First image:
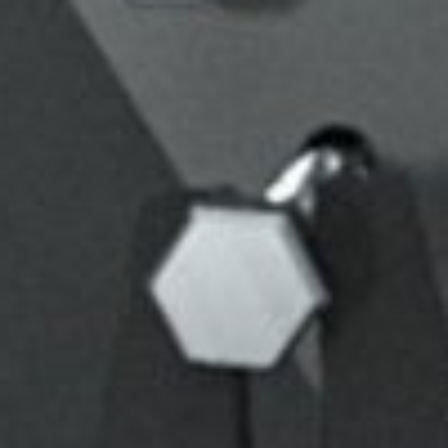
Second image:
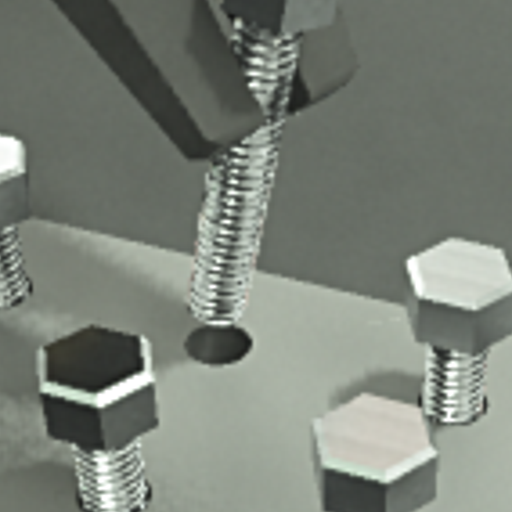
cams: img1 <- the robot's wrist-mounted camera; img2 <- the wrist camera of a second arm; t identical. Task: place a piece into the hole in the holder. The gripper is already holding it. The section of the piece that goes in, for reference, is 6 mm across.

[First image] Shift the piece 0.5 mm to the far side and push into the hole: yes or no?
No. That move goes the wrong way. Tilt the piece's tail end 8° right and 9° to the far side, pivoting on its leading end. Move the piece 0.5 mm to the near side. Then push it straight in.
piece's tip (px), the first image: [333, 181]
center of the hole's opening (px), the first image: [337, 161]
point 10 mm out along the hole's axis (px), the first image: [334, 199]
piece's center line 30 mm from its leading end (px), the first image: [264, 259]
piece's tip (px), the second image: [215, 308]
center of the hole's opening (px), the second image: [218, 344]
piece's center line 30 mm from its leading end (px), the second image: [266, 37]
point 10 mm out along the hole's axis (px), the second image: [212, 261]
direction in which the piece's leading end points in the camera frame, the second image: [-0.22, 0.62, 0.75]
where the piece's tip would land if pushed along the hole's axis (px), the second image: [217, 340]
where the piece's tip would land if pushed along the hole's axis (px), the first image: [334, 166]
